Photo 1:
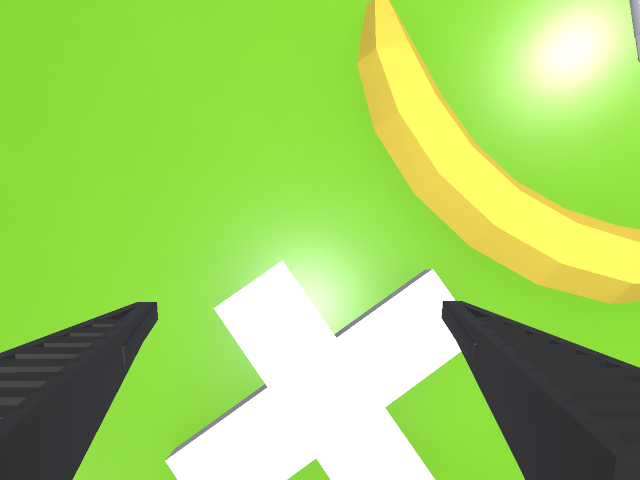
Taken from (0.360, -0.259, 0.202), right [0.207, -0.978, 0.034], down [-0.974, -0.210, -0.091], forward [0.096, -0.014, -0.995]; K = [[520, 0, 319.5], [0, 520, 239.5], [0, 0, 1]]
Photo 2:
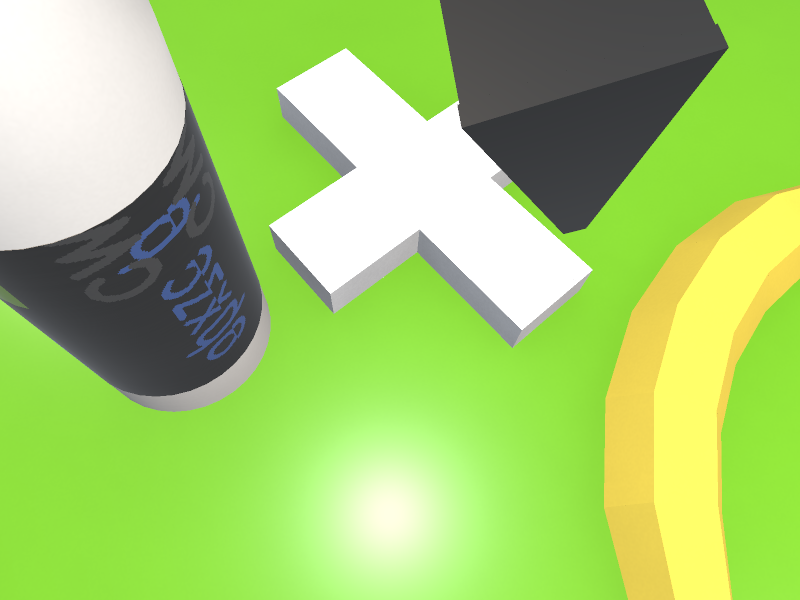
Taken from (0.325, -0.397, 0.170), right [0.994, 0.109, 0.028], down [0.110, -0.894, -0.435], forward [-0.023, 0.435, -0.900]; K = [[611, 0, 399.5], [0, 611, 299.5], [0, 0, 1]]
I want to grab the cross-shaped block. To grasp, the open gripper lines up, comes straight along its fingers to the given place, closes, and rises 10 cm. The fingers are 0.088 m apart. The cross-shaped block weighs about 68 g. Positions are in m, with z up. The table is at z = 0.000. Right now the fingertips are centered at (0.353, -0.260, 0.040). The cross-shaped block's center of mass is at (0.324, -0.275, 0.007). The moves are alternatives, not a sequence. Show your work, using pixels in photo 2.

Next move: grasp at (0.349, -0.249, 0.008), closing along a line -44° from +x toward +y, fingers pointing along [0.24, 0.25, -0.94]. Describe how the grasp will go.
Open fingertips: (419, 56) and (598, 212)
Their height above the table: 0.008 m
Way in: clear.
The fingers overlap it by 0.007 m from their tips.
Width at the pads: 0.029 m
Once gripped, the pads press on it head-on.
Weight: about 68 g
Center of mass: (422, 185)
The pads can hold that.
Answer: It's held firmly, and lifts cleanly.

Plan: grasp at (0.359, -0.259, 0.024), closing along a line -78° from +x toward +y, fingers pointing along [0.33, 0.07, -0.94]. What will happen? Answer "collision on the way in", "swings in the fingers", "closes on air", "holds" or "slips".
Open fingertips: (516, 22) and (573, 241)
Their height above the table: 0.024 m
Way in: clear.
Between the pads: nothing. They close 0.010 m short of it.
Answer: closes on air
